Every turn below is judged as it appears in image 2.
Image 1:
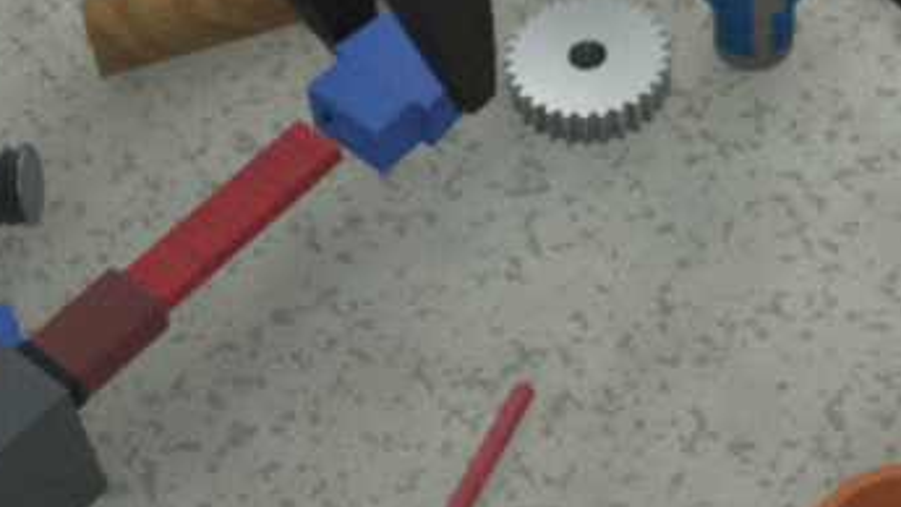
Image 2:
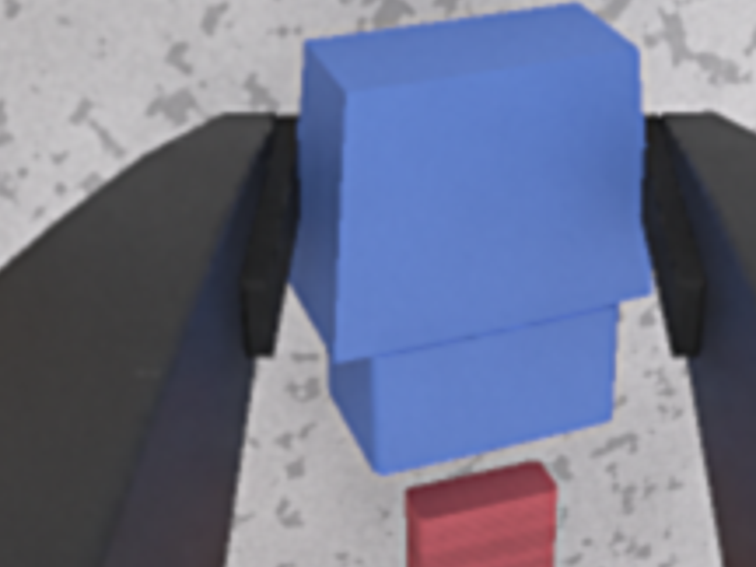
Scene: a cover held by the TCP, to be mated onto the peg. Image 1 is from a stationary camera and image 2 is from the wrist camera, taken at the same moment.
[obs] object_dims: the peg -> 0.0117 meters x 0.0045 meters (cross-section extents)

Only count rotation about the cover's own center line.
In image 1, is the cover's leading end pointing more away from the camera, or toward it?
Toward
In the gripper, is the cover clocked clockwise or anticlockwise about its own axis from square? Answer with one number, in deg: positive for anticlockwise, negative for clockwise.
21
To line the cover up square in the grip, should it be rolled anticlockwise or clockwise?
Clockwise
